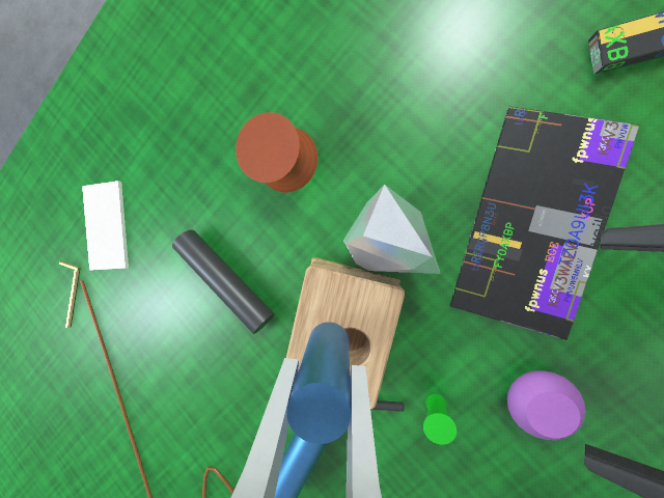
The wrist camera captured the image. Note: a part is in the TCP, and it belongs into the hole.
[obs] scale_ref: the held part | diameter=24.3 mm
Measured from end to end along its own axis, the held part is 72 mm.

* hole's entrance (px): [350, 348]
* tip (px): [328, 341]
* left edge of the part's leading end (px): [309, 339]
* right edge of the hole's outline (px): [370, 350]
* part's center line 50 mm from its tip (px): [322, 383]
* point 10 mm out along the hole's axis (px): [350, 355]
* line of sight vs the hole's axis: 22.6°
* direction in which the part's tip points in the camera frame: [0.04, -0.08, 1.00]
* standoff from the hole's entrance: 9.3 mm
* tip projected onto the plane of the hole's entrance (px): [330, 335]

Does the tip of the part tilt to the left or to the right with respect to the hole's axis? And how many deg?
left, 1.0°

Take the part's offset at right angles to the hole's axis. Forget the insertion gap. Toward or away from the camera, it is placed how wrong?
Too much toward the camera

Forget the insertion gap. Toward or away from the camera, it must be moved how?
Away from the camera
